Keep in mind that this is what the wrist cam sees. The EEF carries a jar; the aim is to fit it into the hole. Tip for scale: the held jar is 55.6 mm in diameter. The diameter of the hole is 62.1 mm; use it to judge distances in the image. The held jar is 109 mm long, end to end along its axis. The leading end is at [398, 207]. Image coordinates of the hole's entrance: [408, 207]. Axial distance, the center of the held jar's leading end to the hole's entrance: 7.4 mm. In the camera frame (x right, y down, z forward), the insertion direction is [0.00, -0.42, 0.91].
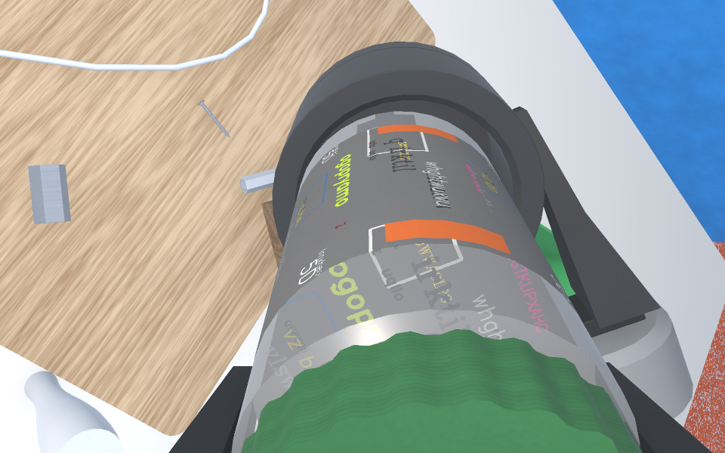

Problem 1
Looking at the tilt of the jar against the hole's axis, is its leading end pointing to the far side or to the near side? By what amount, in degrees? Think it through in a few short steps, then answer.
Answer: Leading end at [398, 207]
50 mm back along its center line: [410, 304]
If it were straight, that would be at [410, 304]
The difference has a component of 0.1 px to the near side
At about 4.16 px/mm, that's 0.1 / 4.16 = 0.0 mm
Its rear end leans asin(0.0 / 50) = 0° that way
Answer: 0 deg

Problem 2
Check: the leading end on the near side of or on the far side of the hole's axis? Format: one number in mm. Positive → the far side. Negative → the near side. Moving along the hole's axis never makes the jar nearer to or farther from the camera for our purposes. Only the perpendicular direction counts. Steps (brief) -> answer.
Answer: Leading end at [398, 207], hole at [408, 207]
Gap along the axis ≈ 7.4 mm
Pushed straight in, it lands at [397, 197]
Its miss has a component of 11.1 px to the near side
Scale that way ≈ 3.16 px/mm
Offset = 11.1 / 3.16 = 3.5 mm
Answer: -3.5

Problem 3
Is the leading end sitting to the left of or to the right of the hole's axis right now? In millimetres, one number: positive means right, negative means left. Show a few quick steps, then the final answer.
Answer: Leading end at [398, 207], hole at [408, 207]
Gap along the axis ≈ 7.4 mm
Pushed straight in, it lands at [397, 197]
Its miss has a component of 9.6 px left
Scale that way ≈ 3.44 px/mm
Offset = 9.6 / 3.44 = 2.8 mm
Answer: -2.8

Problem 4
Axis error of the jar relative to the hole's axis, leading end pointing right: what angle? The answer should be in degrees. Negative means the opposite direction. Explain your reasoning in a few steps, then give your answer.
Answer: Leading end at [398, 207]
50 mm back along its center line: [410, 304]
If it were straight, that would be at [410, 304]
The difference has a component of 0.2 px right
At about 4.91 px/mm, that's 0.2 / 4.91 = 0.0 mm
Its rear end leans asin(0.0 / 50) = 0° that way
Answer: 0

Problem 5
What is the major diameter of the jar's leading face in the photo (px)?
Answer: 185

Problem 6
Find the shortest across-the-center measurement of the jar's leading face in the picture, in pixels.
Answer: 169
